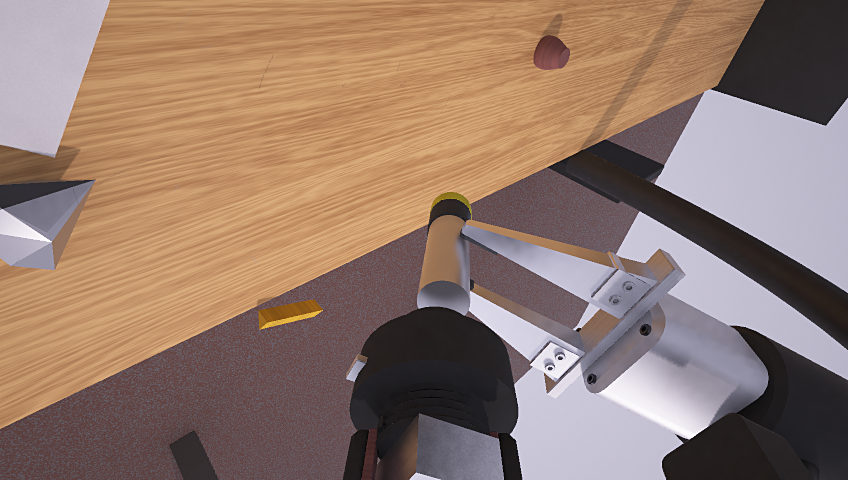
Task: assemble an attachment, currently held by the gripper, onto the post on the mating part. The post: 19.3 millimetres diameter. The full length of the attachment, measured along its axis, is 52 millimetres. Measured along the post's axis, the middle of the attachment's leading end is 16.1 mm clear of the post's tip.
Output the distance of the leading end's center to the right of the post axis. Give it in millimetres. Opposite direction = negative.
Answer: -1.9
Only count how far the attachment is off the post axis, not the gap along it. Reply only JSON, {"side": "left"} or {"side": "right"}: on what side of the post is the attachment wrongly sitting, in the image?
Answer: {"side": "left"}
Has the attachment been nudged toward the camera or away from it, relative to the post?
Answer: Away from it
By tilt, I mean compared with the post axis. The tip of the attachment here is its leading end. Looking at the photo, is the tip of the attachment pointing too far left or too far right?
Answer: It's pointing too far left.
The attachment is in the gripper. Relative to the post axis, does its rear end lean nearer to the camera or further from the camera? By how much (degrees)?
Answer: further, 3°
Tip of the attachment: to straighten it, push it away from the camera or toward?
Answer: Away
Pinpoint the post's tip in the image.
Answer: (443, 302)
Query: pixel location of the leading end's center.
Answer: (434, 335)
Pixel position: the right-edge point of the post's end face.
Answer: (470, 305)
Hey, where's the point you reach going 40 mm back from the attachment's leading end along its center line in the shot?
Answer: (433, 456)
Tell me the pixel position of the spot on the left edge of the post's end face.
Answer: (416, 299)
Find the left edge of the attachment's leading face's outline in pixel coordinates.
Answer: (395, 333)
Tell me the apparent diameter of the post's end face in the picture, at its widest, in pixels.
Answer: 54 px
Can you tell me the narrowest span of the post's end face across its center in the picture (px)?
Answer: 42 px
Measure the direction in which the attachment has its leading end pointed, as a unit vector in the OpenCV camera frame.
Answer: [0.03, -0.55, 0.83]
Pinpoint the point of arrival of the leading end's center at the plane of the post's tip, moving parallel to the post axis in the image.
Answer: (437, 304)
